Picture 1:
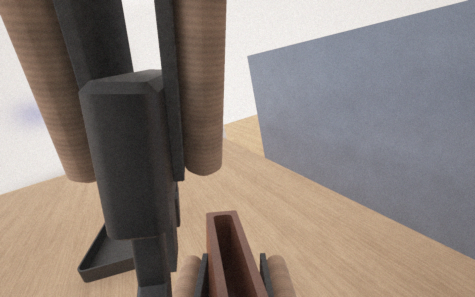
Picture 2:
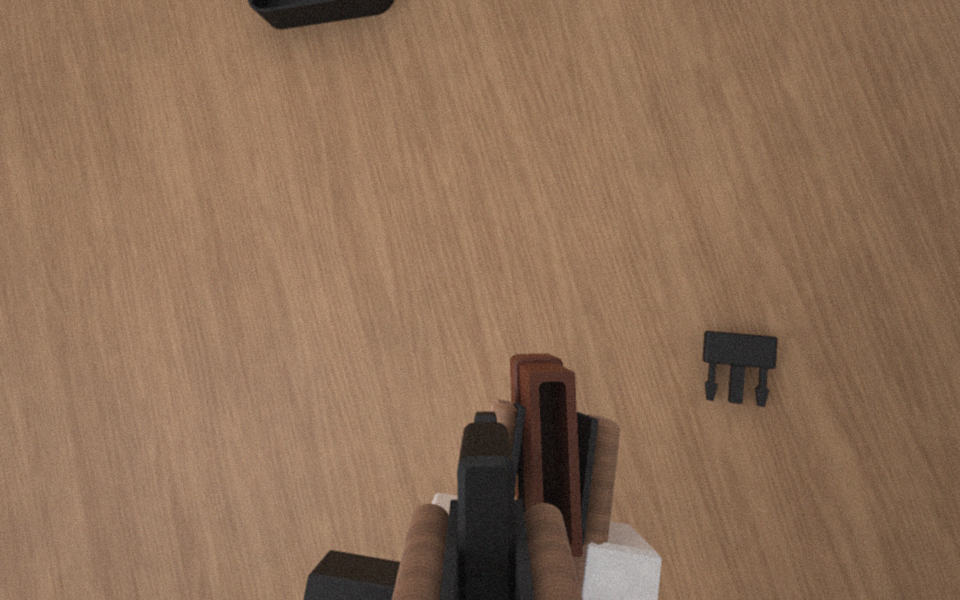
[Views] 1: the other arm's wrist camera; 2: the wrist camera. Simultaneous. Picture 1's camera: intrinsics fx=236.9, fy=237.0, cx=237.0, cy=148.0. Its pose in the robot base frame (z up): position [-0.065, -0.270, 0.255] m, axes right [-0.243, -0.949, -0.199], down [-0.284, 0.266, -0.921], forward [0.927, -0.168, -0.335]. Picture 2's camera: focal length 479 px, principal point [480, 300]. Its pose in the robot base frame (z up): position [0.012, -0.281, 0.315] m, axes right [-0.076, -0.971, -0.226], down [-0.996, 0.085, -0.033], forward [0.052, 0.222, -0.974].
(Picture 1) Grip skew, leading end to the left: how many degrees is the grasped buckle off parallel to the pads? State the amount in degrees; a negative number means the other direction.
0.0

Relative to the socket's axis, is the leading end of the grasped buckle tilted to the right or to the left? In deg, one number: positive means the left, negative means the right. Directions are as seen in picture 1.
-0.7

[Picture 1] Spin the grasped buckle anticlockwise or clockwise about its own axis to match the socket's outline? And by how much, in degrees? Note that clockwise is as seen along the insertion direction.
Anticlockwise, 1.4°

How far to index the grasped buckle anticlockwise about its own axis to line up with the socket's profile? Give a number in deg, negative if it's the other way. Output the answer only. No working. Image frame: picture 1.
1.4

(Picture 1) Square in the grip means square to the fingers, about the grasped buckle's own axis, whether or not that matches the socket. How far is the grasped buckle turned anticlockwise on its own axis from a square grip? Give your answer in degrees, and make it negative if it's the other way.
0.0

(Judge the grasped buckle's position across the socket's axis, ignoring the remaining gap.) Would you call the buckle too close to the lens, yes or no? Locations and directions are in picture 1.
Yes

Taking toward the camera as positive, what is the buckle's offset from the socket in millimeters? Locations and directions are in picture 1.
3.5 mm

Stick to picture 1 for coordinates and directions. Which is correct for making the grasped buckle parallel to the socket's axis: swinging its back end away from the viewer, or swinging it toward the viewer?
Away

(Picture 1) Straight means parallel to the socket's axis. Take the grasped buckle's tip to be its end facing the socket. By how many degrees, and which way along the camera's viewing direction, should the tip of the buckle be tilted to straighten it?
3.3° toward the camera

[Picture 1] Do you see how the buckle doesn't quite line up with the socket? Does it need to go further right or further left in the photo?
It needs to go further right.

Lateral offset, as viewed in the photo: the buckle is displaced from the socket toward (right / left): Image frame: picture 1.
Left
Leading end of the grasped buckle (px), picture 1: [167, 262]
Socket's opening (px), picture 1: [231, 253]
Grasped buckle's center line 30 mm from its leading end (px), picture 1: [154, 129]
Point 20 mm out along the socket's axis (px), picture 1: [233, 178]
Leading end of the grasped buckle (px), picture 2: [486, 483]
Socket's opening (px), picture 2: [555, 463]
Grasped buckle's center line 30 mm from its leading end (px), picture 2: [486, 565]
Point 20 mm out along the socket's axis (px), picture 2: [574, 498]
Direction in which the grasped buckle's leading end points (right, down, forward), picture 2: [0.01, -0.01, 1.00]
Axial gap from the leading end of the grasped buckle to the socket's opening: 2.3 mm
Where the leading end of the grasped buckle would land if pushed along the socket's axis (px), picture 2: [485, 479]
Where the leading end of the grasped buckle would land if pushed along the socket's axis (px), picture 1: [168, 270]

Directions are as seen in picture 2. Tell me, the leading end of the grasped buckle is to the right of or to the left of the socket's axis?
Left

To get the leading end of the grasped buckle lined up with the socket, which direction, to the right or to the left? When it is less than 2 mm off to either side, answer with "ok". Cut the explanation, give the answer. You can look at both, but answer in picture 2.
Right
